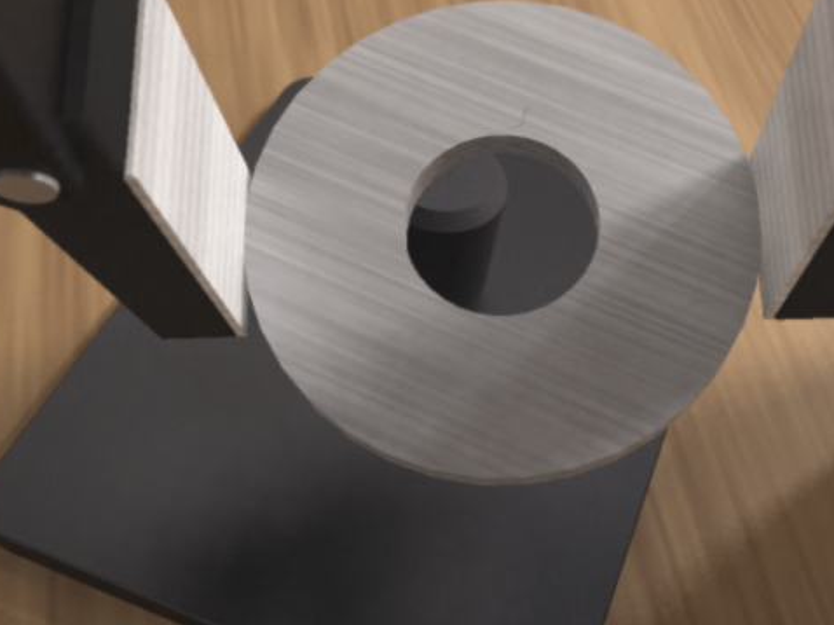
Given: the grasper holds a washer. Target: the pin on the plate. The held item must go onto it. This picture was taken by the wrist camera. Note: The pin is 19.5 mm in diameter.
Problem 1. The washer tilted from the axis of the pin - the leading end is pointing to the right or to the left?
right
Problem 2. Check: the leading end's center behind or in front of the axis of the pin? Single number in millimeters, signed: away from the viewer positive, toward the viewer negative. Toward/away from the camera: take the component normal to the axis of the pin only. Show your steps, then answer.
Leading end at [501, 238], pin at [440, 169]
Gap along the axis ≈ 16.8 mm
Pushed straight on, it lands at [478, 328]
Its miss has a component of 147.4 px toward the viewer
Scale that way ≈ 5.68 px/mm
Offset = 147.4 / 5.68 = 26.0 mm
So: -26.0
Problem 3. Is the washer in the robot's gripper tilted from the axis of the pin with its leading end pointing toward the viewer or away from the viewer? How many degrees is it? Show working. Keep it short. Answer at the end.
Leading end at [501, 238]
10 mm back along its center line: [500, 200]
If it were straight, that would be at [517, 175]
The difference has a component of 23.0 px toward the viewer
At about 6.76 px/mm, that's 23.0 / 6.76 = 3.4 mm
Its rear end leans asin(3.4 / 10) = 20° that way, so its leading end points away from the viewer
So: away, 20°
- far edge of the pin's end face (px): [449, 132]
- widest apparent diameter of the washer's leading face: 500 px
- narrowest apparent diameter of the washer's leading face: 460 px
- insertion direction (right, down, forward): [-0.16, 0.58, 0.80]
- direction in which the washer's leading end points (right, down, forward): [0.02, 0.30, 0.95]
